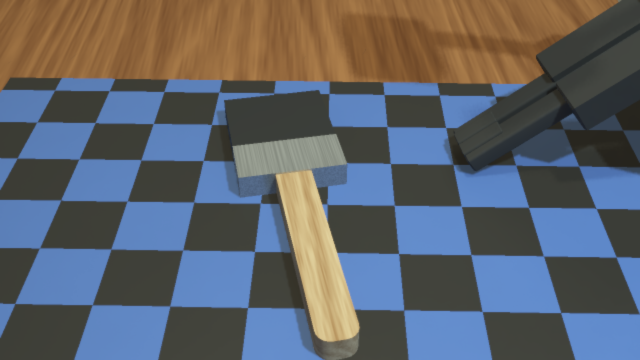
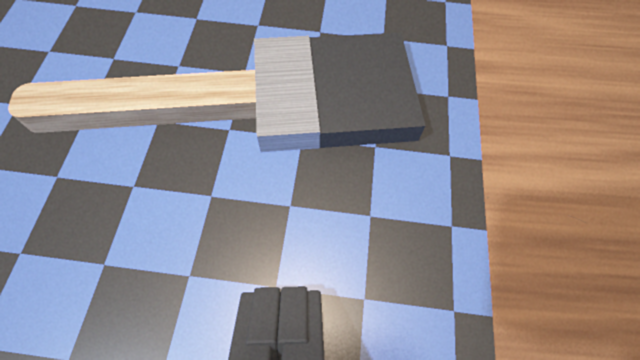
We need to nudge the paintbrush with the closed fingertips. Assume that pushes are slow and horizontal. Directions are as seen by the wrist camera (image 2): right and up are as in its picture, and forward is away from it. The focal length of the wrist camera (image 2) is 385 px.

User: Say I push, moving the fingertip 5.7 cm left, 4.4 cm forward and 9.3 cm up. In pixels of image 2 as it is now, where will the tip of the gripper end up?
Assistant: (168, 72)

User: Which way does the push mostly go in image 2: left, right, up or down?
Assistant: up

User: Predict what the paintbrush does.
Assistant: It slides, and turns clockwise by about 20° (seen from above).

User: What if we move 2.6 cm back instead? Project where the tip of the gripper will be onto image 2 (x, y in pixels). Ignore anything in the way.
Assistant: (272, 328)
